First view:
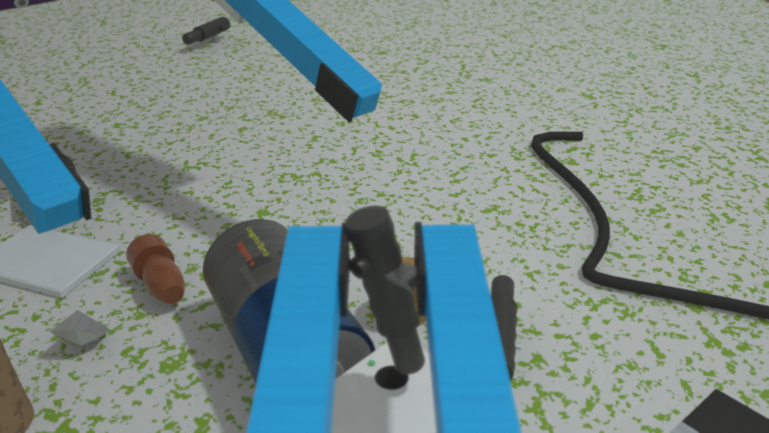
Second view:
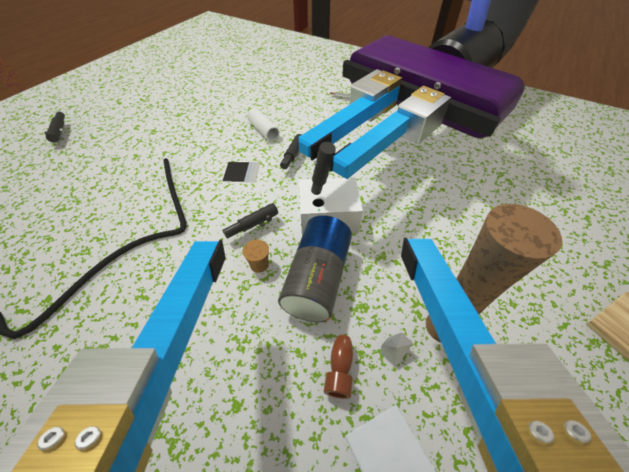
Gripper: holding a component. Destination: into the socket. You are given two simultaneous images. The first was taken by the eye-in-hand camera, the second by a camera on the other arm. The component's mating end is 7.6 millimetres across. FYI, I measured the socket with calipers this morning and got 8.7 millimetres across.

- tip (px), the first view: (410, 363)
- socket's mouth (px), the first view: (391, 377)
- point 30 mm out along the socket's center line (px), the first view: (391, 281)
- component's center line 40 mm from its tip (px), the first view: (370, 228)
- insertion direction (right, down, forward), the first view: [0.01, 0.85, 0.52]
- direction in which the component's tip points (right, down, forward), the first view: [0.23, 0.83, 0.50]
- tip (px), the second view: (316, 190)
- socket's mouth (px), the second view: (318, 202)
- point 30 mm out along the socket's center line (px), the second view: (318, 170)
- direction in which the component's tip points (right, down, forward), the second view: [-0.16, 0.47, 0.87]
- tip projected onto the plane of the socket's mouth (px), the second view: (316, 197)
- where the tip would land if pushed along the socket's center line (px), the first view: (409, 384)

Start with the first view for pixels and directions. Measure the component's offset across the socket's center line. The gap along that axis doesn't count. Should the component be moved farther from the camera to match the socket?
Yes

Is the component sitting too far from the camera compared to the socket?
No

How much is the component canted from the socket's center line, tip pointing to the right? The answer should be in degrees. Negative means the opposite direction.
13

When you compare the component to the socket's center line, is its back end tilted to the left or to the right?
left

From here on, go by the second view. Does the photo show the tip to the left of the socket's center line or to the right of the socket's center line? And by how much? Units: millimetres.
left, 1.6 mm

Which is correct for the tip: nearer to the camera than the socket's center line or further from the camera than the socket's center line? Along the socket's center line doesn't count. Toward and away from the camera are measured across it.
further

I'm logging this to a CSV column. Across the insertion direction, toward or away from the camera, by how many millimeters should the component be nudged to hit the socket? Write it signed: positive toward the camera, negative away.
4.9
